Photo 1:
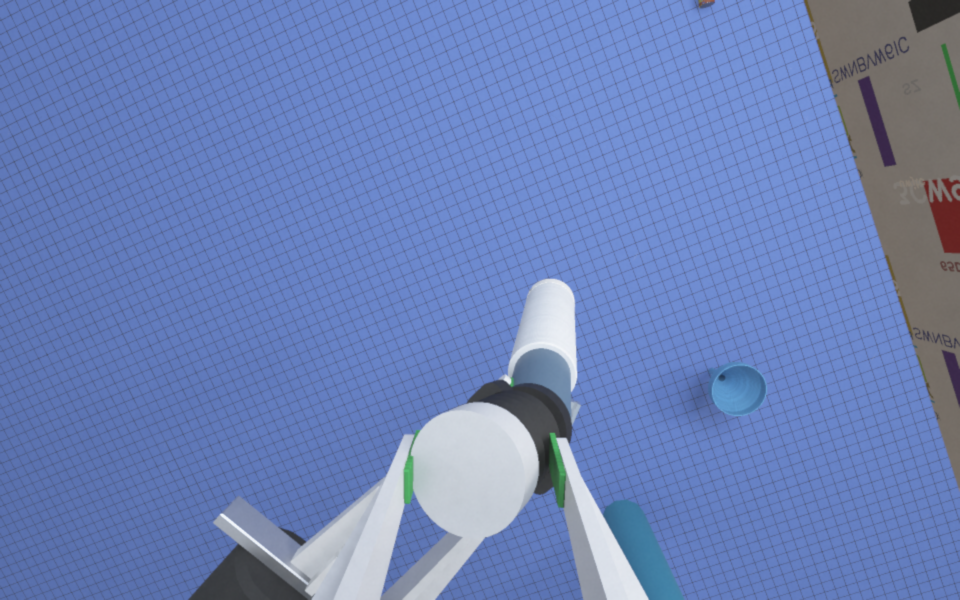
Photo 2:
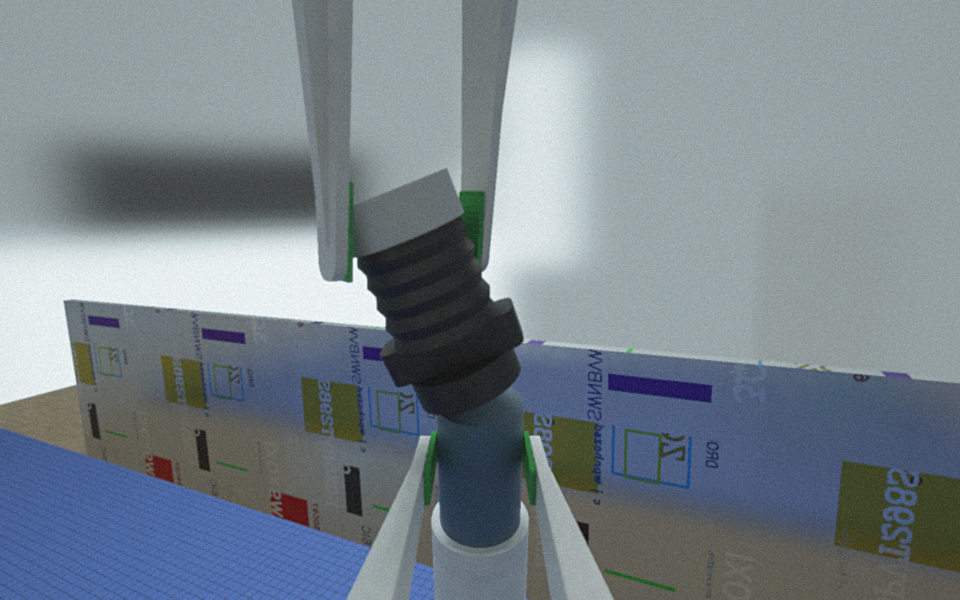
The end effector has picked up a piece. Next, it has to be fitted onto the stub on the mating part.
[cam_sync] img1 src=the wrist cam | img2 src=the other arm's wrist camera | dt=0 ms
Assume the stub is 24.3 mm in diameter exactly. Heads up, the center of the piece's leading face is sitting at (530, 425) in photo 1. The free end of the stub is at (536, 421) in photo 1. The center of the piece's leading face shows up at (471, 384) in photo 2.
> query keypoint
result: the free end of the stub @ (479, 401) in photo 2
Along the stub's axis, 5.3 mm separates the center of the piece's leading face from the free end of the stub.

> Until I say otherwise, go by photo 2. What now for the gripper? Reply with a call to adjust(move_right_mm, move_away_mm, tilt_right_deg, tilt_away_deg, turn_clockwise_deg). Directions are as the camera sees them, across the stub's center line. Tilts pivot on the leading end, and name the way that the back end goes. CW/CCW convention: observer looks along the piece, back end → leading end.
adjust(2.4, -0.1, 21, -4, 0)
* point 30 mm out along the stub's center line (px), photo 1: (530, 473)
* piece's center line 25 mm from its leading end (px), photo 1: (506, 443)
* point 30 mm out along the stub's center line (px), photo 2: (479, 299)
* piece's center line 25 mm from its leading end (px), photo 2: (436, 302)
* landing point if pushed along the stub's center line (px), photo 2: (471, 401)
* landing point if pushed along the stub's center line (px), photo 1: (531, 417)
